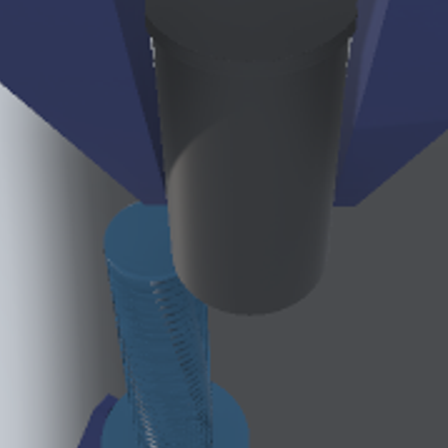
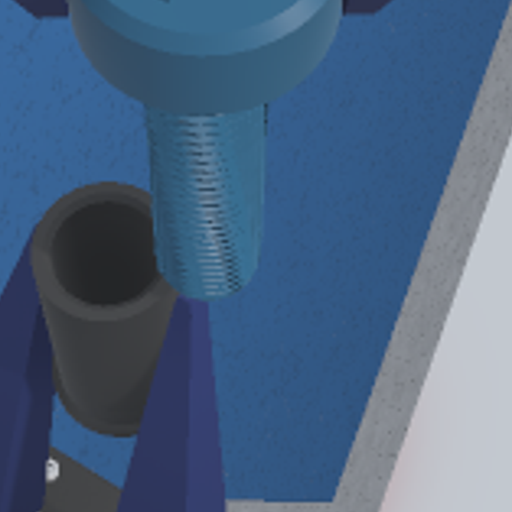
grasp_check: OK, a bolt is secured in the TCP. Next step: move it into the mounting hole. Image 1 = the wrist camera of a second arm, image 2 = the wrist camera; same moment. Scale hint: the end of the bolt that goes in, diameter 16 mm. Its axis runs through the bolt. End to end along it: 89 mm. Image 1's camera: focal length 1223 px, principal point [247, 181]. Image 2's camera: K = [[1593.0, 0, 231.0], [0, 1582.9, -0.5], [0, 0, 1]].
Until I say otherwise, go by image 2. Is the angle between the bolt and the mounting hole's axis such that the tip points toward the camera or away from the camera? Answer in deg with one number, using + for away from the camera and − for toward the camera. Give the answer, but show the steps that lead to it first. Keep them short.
If it were straight, the bolt would be seen about 22° from end-on
It's seen about 22° from end-on
Its rear end leans 22 - 22 = 0°
=> 0
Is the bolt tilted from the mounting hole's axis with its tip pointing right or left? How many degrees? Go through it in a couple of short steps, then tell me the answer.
Tip at [208, 254]
50 mm back along its center line: [206, 99]
If it were straight, that would be at [206, 99]
The difference has a component of 0.0 px right
At about 8.02 px/mm, that's 0.0 / 8.02 = 0.0 mm
Its rear end leans asin(0.0 / 50) = 0° that way
=> 0°
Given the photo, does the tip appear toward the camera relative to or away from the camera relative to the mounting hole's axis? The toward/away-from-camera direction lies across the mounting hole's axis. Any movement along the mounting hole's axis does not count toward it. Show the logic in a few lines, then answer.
Image 2: tip at [208, 254], mounting hole at [106, 249]
Image 1: tip at [152, 237], mounting hole at [250, 247]
Let g be the gap along the axis, d the offset away from image 2's camera, and s the offset to the right in image 2
s ≈ 15.5 mm
In image 2 it looks -3.1 mm out along the axis: 0.39 g + 0.92 d - 0.07 s = -3.1
In image 1 it looks -1.6 mm out along the axis: 0.55 g - 0.67 d - 0.5 s = -1.6
Solving: g = 5.6 mm, d = -4.6 mm
=> Toward
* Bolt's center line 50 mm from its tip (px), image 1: [169, 384]
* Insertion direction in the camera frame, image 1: [0.00, -0.59, -0.80]
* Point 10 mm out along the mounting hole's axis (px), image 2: [102, 224]
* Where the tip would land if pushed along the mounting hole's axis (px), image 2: [208, 268]
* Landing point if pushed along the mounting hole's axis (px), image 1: [150, 216]
